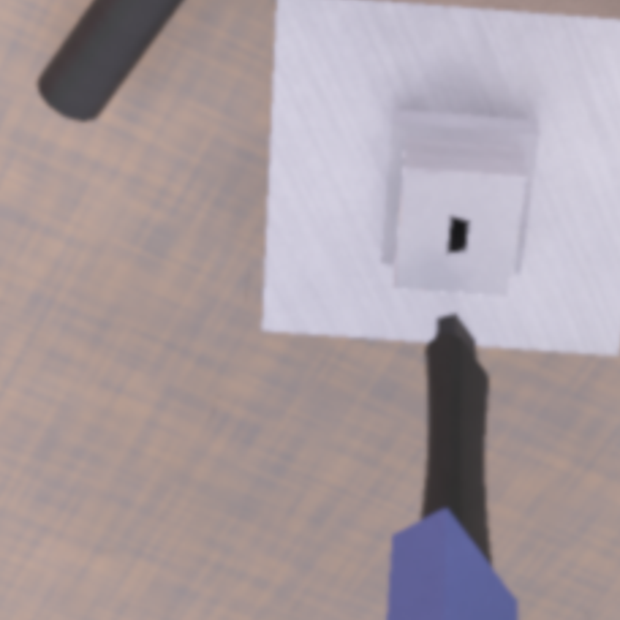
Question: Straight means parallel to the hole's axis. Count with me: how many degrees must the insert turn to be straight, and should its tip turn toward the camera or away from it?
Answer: 5 degrees, toward the camera.
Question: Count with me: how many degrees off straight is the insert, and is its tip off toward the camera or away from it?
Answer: 5 degrees, away from the camera.
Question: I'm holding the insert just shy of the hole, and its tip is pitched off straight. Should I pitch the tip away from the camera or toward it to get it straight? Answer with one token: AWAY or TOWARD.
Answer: TOWARD
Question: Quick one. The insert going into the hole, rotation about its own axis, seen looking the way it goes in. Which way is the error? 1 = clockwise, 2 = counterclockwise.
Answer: 2
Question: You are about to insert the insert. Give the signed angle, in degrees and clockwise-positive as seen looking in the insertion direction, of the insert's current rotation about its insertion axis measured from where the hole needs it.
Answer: -37°
